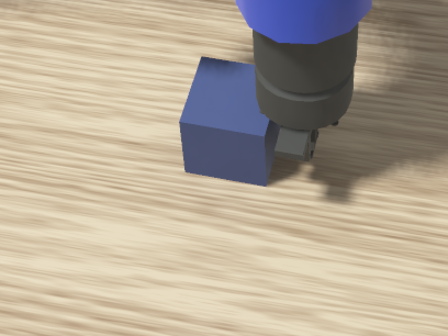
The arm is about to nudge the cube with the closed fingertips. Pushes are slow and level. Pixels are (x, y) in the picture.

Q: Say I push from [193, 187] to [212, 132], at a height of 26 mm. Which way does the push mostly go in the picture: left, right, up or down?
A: up

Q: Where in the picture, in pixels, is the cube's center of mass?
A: [233, 121]

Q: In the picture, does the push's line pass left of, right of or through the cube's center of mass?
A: Left of it

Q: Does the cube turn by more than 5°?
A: Yes
